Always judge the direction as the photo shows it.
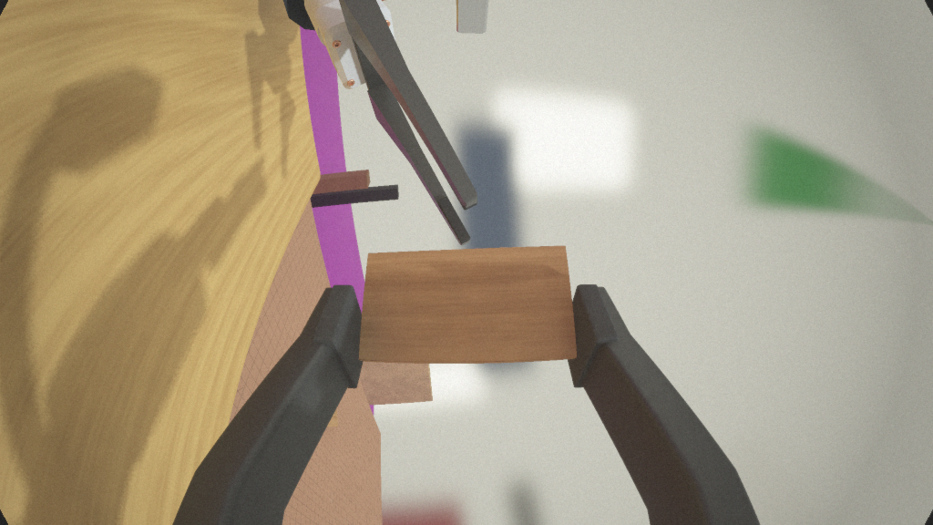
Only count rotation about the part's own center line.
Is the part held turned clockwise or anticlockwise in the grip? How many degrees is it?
5 deg anticlockwise

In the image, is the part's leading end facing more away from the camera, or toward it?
Away

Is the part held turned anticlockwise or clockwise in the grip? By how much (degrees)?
5 deg anticlockwise
